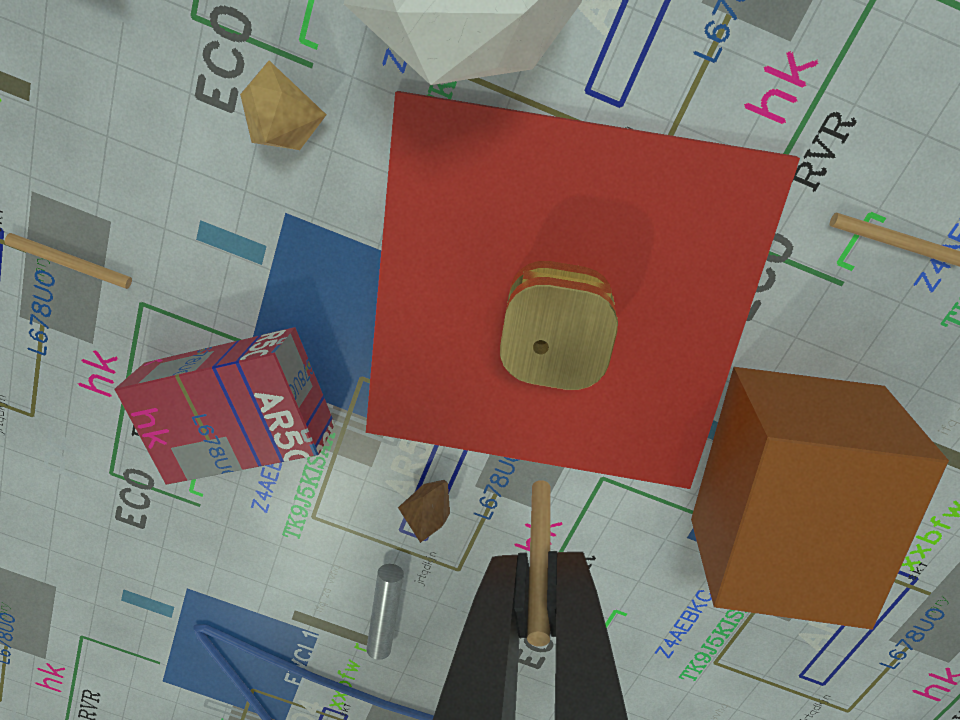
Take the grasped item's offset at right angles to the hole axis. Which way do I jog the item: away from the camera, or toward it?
toward
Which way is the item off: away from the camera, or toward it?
away
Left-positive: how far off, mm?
-2 mm
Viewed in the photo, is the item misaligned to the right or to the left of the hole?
Right
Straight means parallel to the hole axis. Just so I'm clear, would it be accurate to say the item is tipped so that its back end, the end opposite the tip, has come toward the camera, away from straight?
No
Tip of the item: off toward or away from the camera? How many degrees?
Toward, 6.7°
